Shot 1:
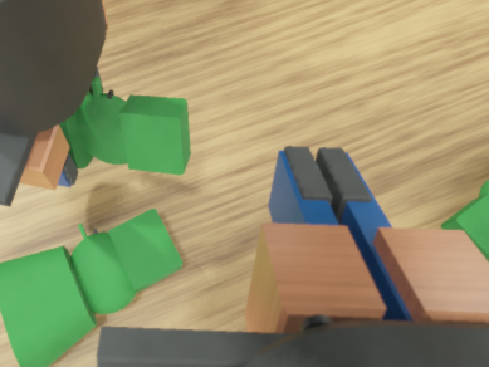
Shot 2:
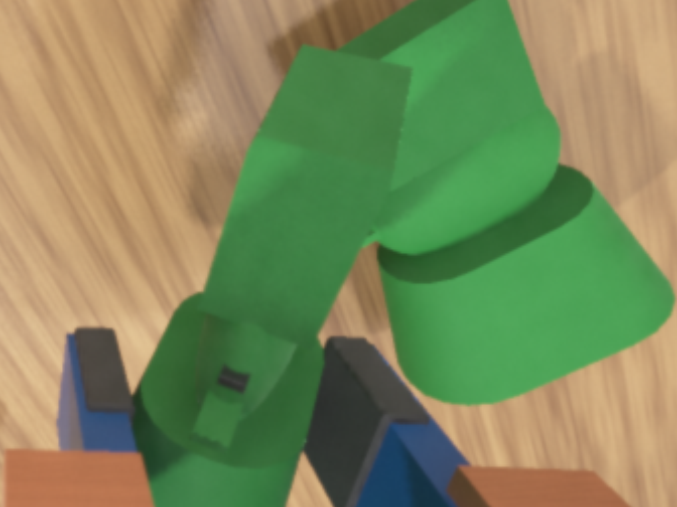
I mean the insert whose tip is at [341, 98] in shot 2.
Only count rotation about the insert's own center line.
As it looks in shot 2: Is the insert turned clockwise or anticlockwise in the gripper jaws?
Clockwise
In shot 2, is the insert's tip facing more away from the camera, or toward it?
Toward
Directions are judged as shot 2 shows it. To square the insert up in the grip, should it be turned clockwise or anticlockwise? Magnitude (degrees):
Anticlockwise, 27°
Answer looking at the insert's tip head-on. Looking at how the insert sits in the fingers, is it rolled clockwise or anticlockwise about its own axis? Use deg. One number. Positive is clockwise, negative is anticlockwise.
27
